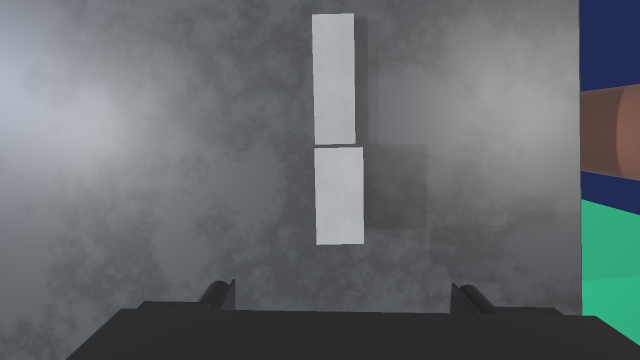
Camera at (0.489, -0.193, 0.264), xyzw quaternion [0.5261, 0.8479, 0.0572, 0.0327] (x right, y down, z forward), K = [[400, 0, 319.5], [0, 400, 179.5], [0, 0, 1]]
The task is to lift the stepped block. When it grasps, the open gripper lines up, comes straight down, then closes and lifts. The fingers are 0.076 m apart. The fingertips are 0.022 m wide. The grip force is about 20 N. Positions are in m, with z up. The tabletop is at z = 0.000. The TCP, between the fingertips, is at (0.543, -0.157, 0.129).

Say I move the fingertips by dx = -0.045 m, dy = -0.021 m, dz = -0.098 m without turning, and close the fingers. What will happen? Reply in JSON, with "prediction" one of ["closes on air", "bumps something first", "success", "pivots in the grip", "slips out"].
{"prediction": "success"}
